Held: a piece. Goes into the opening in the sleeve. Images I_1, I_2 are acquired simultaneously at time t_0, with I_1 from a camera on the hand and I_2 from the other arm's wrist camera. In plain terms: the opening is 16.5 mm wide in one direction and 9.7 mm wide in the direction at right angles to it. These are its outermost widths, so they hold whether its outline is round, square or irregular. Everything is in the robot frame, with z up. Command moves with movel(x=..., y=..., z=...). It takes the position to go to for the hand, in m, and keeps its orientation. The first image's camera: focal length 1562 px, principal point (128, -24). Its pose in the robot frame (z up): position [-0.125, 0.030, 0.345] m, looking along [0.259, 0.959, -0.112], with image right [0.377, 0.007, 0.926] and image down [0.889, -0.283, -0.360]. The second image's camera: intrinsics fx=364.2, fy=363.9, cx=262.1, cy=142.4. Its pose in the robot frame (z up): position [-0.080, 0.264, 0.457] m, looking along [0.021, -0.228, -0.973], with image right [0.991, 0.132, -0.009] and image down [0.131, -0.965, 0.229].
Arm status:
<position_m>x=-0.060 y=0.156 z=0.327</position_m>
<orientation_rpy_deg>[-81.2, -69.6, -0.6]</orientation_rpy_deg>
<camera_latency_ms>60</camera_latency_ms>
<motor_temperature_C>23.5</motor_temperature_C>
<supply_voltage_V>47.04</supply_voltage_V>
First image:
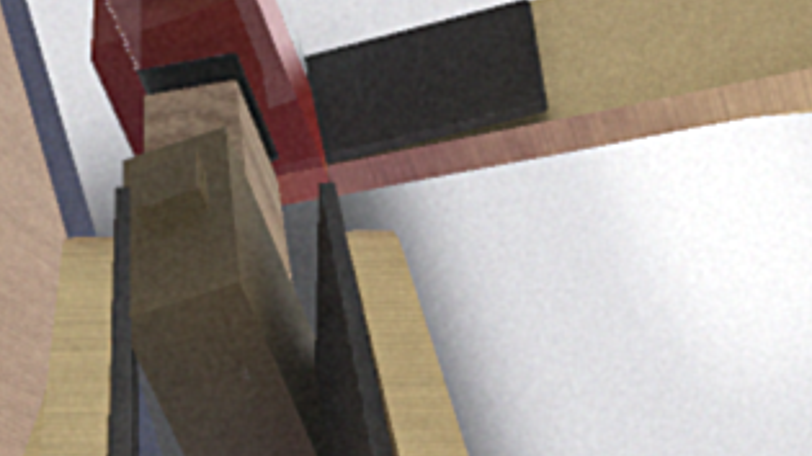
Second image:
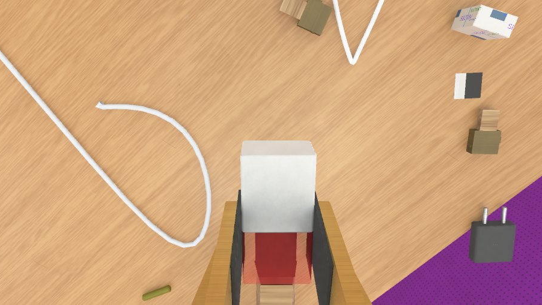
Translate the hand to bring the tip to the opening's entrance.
movel(x=-0.061, y=0.160, z=0.327)

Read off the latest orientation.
[-81.2, -69.6, -0.6]
